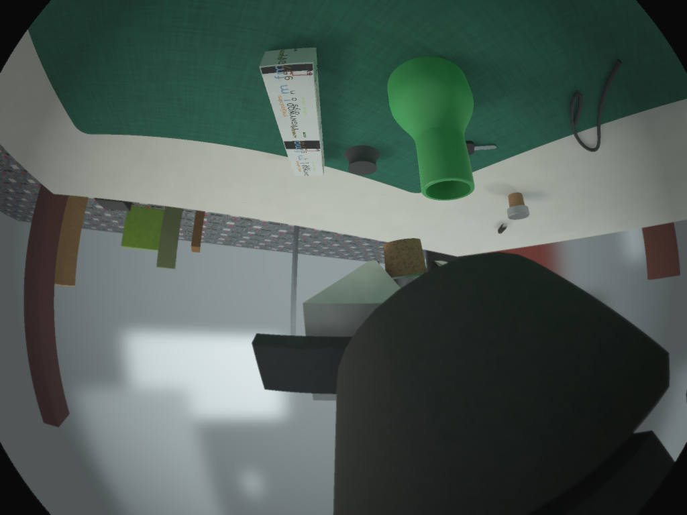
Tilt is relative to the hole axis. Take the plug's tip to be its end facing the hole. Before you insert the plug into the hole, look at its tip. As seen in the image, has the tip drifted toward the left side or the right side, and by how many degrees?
The left side, 7.0 degrees

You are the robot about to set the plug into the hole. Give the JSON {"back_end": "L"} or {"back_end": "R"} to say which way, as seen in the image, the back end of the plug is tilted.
{"back_end": "R"}

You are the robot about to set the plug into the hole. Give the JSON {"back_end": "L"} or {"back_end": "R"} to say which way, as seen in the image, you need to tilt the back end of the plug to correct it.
{"back_end": "L"}

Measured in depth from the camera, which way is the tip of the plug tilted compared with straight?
Toward the camera

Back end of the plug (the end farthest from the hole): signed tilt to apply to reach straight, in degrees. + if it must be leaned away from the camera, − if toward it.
-2.6°

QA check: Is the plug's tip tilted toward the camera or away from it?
The tip is tilted 2.6° toward the camera.

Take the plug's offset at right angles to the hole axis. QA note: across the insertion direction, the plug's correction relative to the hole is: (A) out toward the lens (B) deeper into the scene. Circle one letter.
A

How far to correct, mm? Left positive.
-28.7 mm

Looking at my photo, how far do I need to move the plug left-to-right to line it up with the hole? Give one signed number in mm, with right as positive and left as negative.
+28.7 mm
